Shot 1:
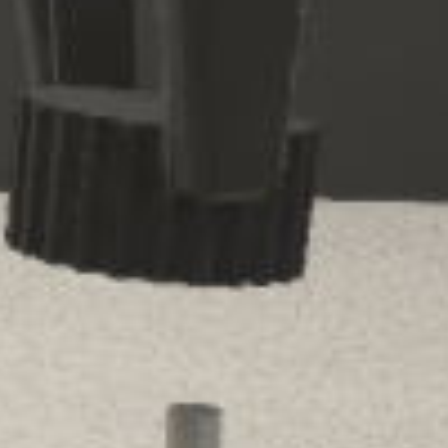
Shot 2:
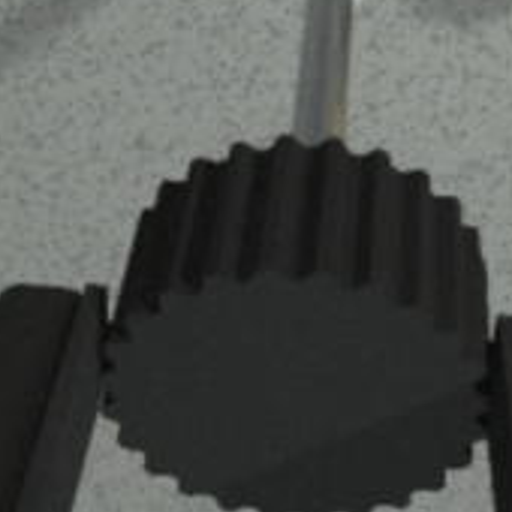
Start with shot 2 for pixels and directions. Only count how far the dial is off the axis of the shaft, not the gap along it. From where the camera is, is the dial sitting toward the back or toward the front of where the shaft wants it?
front

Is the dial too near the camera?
Yes

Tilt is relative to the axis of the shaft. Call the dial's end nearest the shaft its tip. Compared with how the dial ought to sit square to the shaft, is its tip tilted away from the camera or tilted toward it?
Toward it

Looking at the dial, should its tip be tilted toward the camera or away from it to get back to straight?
away

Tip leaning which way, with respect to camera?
Toward the camera.
